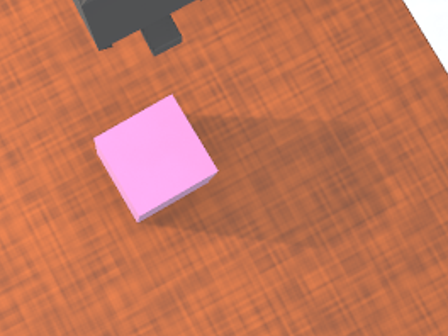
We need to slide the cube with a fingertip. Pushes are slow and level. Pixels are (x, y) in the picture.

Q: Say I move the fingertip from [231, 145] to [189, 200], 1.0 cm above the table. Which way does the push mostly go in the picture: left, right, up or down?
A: down

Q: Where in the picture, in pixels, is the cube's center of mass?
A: [153, 161]

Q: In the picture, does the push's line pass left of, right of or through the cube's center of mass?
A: Right of it

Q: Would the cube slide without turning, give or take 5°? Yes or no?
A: No
